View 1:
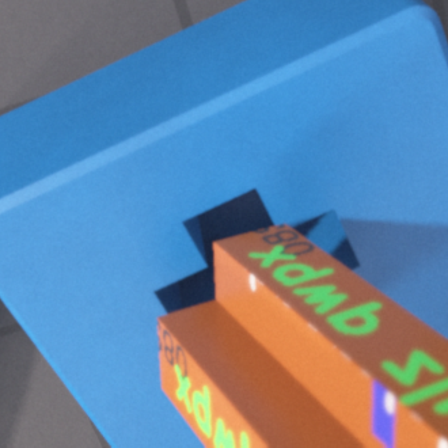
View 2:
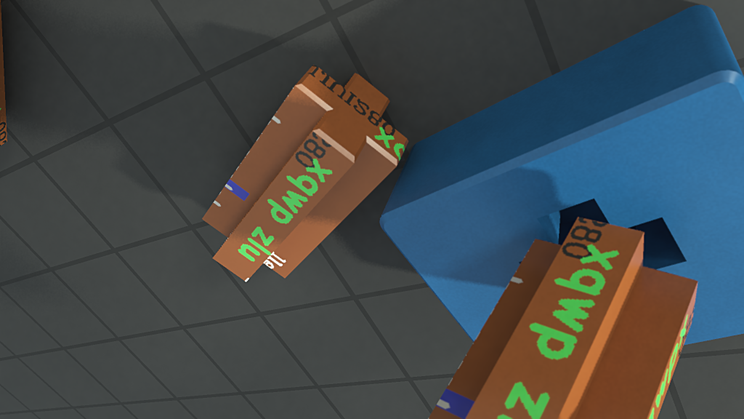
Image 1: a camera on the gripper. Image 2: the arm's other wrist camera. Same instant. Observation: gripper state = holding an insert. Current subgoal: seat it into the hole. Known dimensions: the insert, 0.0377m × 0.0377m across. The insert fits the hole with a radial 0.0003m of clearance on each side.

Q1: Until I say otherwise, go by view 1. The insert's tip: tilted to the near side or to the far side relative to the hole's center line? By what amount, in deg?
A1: 3° to the far side

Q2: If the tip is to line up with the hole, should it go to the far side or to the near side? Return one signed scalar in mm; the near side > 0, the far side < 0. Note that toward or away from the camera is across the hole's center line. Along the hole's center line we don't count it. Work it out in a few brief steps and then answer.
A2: View 1: tip at (249, 321), hole at (258, 278)
View 2: tip at (612, 274), hole at (598, 261)
Let g be the gap along the axis, d the offset away from view 1's camera, and s the offset to the right in view 1
s ≈ -3.8 mm
In view 1 it looks 7.1 mm out along the axis: 0.6 g + 0.8 d + 0.01 s = 7.1
In view 2 it looks 3.1 mm out along the axis: 0.66 g - 0.73 d + 0.16 s = 3.1
Solving: g = 8.5 mm, d = 2.6 mm
=> +2.6

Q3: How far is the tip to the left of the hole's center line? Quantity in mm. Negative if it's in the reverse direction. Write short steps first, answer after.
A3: Tip at (249, 321), hole at (258, 278)
Gap along the axis ≈ 8.4 mm
Pushed straight in, it lands at (242, 293)
Its miss has a component of 19.2 px left
Scale that way ≈ 5.09 px/mm
Offset = 19.2 / 5.09 = 3.8 mm
=> +3.8

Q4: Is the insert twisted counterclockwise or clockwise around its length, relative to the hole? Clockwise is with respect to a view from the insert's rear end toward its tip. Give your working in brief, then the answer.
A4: Across its tip, its midline runs from (162, 348) to (328, 296)
Matched to the hole, that would run from (173, 380) to (321, 264)
So it's rolled about 25° clockwise
=> Clockwise
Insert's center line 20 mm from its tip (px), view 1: (306, 375)
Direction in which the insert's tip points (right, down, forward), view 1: [-0.49, -0.26, 0.83]
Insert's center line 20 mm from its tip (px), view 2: (582, 337)
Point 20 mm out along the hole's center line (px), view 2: (598, 317)
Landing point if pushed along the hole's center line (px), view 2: (611, 252)

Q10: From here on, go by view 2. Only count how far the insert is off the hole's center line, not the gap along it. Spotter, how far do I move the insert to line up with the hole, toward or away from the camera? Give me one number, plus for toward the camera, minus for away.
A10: -3.3 mm

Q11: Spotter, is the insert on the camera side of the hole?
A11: Yes
